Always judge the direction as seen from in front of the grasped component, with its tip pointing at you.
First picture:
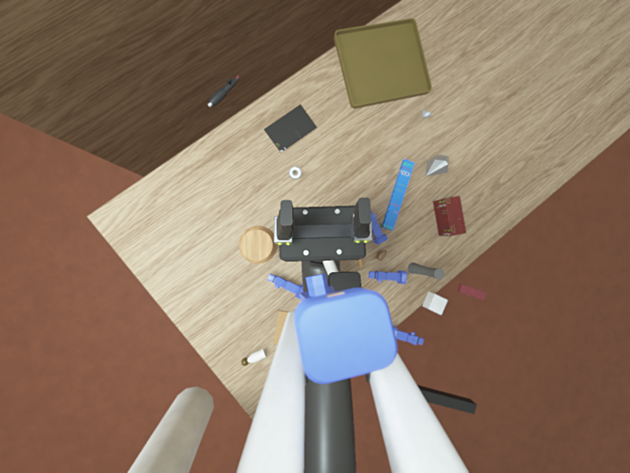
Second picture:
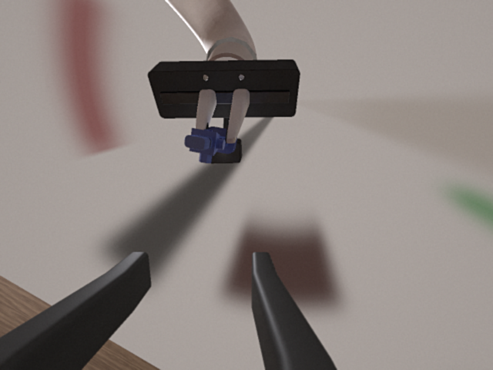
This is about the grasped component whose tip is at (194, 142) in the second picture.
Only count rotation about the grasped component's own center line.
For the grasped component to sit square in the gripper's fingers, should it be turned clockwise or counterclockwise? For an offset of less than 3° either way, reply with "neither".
Counterclockwise
